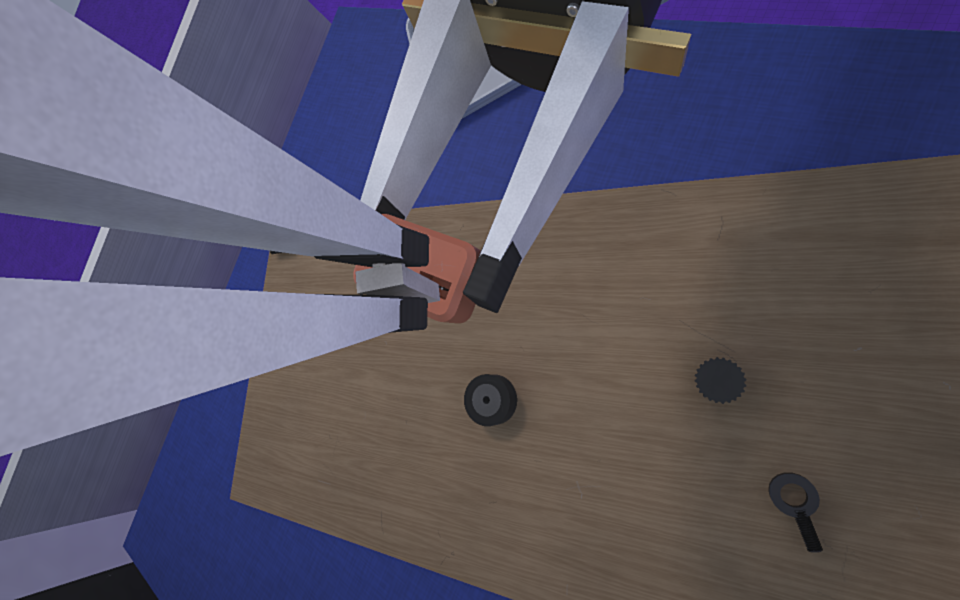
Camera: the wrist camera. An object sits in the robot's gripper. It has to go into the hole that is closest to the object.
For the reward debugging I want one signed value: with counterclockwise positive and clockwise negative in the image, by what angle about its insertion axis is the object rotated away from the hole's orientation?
31°
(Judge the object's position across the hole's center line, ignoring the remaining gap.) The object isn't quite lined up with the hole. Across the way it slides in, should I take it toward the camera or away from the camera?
away
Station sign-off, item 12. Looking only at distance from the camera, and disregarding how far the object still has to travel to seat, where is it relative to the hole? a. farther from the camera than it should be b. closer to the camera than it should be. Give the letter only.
b
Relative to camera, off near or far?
Near
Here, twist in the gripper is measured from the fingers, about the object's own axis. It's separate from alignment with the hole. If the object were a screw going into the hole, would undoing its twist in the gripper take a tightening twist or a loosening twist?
It would take a tightening twist of 11 degrees.
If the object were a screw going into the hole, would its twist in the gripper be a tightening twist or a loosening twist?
It would be a loosening twist of 11 degrees.
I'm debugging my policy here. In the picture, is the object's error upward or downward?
Downward
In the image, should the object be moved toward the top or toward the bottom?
Top
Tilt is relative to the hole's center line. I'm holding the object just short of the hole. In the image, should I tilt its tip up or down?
Up
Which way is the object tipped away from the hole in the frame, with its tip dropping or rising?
dropping
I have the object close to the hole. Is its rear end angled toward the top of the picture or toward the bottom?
Top
